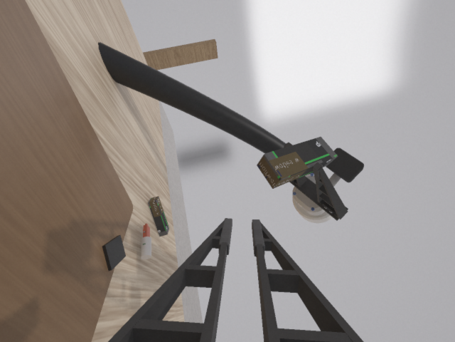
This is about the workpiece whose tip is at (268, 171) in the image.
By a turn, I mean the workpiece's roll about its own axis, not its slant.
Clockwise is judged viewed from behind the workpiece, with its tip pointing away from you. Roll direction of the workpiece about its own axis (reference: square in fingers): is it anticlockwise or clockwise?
Anticlockwise
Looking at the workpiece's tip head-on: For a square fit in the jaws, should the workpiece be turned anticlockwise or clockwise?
Anticlockwise
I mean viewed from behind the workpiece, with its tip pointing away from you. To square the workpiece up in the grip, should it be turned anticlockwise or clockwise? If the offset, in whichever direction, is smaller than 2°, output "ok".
Clockwise
